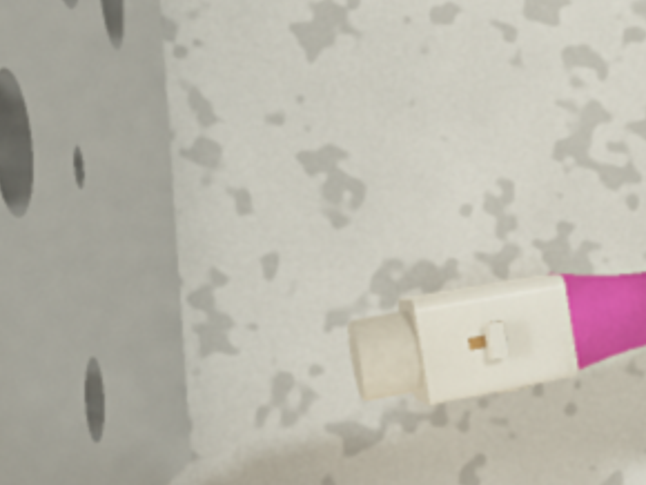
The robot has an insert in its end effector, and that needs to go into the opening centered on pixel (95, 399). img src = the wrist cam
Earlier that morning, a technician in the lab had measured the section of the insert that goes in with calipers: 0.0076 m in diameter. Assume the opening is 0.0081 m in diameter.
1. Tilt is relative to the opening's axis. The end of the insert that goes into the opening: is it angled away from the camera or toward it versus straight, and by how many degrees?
Toward the camera, 7°
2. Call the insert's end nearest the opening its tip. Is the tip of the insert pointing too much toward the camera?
Yes
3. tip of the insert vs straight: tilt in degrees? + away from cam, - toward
-7°
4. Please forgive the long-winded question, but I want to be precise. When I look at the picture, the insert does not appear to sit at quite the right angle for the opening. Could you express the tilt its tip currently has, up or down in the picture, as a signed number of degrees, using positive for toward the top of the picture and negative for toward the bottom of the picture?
-6°
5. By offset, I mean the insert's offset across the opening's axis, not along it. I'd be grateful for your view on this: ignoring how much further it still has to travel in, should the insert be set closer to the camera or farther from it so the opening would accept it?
farther
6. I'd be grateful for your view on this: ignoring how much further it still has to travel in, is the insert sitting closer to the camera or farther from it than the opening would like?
closer
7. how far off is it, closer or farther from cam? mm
closer, 8.6 mm
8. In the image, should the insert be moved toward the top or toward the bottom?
Bottom
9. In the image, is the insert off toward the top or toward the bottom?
Top
